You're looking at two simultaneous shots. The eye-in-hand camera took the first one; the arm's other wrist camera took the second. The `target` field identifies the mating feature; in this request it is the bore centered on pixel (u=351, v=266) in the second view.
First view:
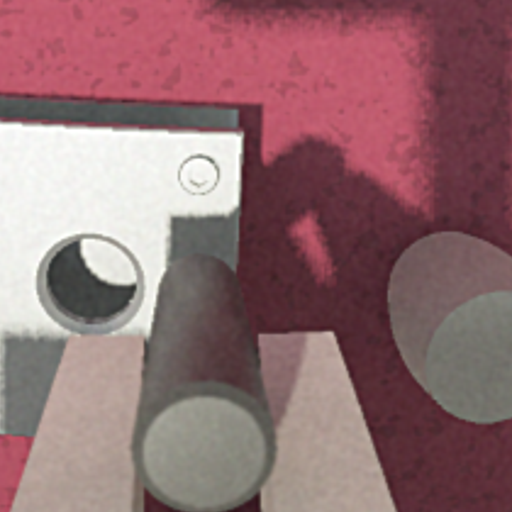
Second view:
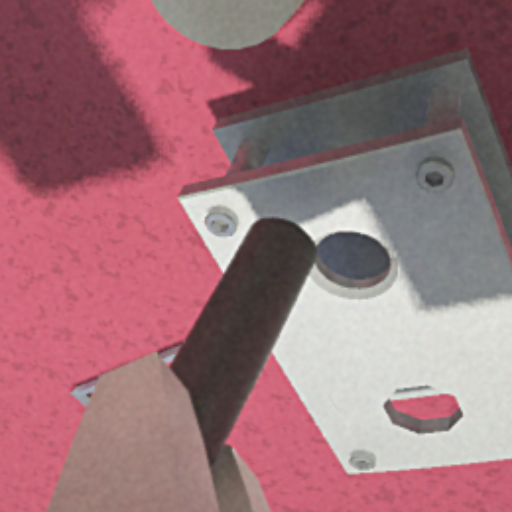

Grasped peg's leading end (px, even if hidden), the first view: (199, 293)
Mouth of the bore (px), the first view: (90, 285)
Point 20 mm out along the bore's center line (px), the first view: (73, 339)
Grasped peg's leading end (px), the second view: (284, 240)
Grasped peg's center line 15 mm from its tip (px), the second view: (242, 320)
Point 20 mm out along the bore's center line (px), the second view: (324, 365)
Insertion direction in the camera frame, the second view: [0.34, -0.50, 0.80]
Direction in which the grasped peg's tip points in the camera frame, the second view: [0.45, -0.53, 0.72]
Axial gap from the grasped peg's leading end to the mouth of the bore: 9.0 mm
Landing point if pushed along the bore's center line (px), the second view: (298, 199)
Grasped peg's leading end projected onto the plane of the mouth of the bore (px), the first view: (199, 271)
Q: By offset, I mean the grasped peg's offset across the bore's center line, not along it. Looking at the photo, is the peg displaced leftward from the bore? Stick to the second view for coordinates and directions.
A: Yes
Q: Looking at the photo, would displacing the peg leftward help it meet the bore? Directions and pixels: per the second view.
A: No
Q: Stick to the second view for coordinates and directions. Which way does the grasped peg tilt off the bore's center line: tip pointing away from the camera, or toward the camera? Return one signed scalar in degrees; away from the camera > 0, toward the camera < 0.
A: -4
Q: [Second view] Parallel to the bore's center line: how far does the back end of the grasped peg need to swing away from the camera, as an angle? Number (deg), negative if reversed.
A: -4
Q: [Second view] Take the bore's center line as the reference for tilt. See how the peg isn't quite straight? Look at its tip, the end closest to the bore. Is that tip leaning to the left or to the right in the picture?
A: Right
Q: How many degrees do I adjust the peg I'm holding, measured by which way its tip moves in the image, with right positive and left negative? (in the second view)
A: -6°
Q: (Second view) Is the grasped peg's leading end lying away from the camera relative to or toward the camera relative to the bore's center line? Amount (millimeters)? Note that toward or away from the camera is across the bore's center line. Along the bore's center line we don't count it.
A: 10.0 mm toward
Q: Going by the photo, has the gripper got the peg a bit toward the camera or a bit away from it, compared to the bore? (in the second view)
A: A bit toward the camera, 10.0 mm.
